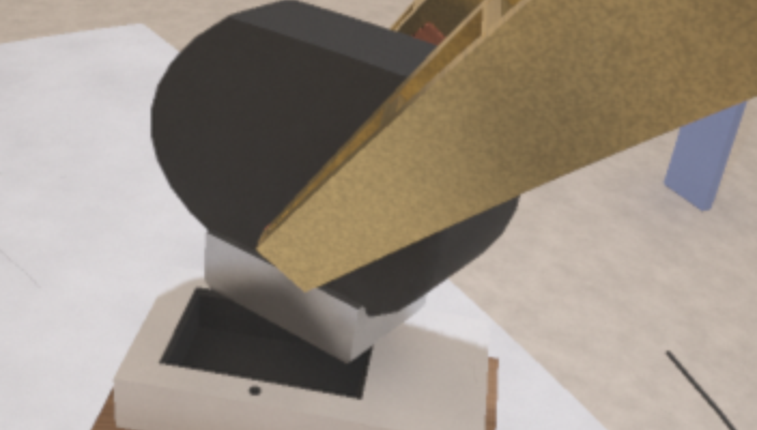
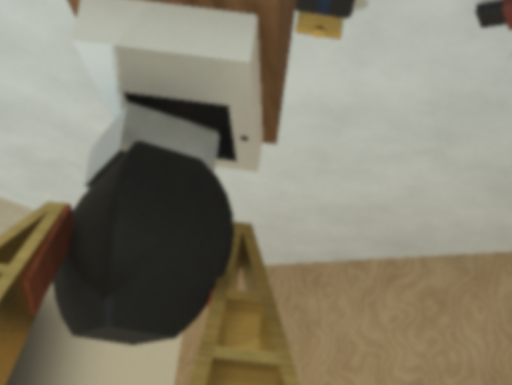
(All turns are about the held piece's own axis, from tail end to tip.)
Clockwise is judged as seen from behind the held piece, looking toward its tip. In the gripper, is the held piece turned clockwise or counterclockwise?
Clockwise
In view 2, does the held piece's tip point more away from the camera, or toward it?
Away
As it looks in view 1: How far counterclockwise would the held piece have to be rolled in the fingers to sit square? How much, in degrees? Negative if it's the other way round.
29
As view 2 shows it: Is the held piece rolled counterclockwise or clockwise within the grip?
Clockwise
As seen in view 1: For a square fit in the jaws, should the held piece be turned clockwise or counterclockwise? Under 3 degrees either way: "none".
Counterclockwise
